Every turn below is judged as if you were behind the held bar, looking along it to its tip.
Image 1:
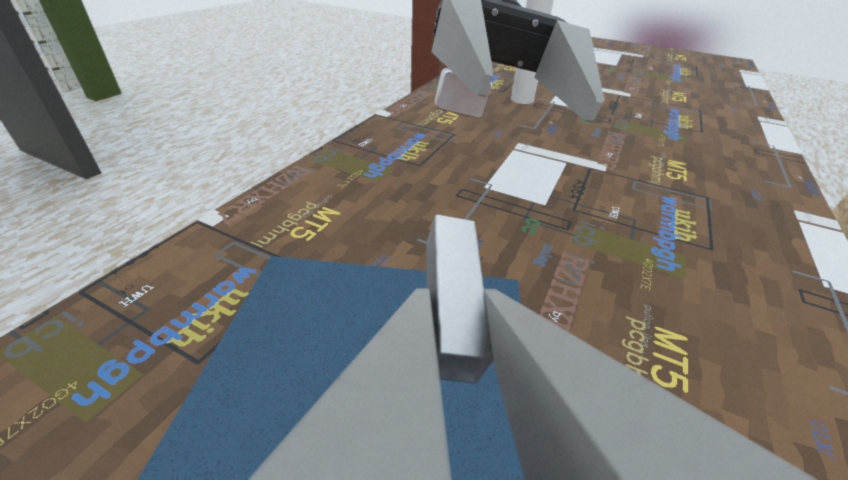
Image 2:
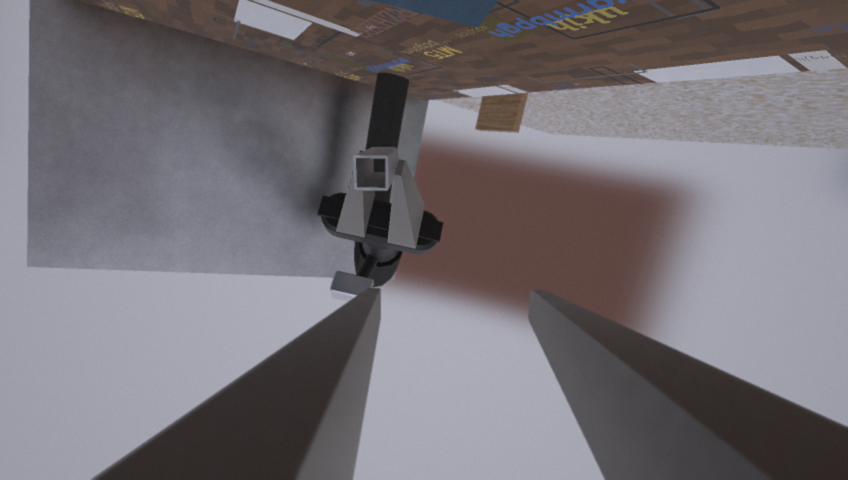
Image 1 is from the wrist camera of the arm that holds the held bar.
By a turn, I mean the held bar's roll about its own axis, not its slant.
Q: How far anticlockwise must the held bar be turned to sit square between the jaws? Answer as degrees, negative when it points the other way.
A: +11.9
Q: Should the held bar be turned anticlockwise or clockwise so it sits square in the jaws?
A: anticlockwise
